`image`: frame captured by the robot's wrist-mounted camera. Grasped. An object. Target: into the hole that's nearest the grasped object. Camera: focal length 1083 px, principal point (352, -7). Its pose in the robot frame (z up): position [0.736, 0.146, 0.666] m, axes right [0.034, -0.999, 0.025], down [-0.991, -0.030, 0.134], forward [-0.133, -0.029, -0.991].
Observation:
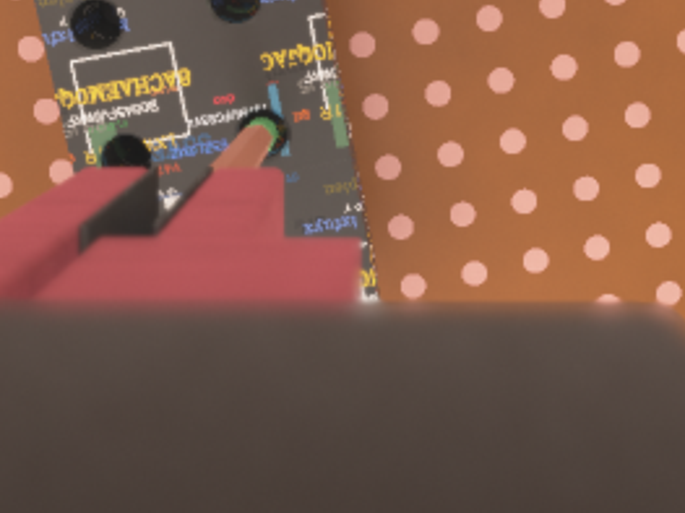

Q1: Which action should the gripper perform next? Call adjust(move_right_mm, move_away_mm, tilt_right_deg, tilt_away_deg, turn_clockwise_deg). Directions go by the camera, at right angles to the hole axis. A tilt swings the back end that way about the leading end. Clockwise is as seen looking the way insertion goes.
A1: adjust(0.4, 1.8, 3, 8, 0)
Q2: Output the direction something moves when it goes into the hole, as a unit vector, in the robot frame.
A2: [0.00, 0.00, -1.00]
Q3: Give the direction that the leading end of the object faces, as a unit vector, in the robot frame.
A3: [-0.15, -0.03, -0.99]
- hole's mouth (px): (262, 134)
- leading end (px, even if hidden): (261, 133)
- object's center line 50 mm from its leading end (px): (242, 159)
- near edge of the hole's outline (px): (268, 110)
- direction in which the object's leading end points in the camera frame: [0.00, 0.01, 1.00]
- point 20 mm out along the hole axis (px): (258, 155)
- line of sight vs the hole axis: 15°
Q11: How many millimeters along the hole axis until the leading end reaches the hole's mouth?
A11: Unclear from this far: roughly 0 to 15 mm. A closer look would settle it.
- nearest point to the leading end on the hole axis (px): (261, 140)
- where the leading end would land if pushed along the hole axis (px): (262, 128)
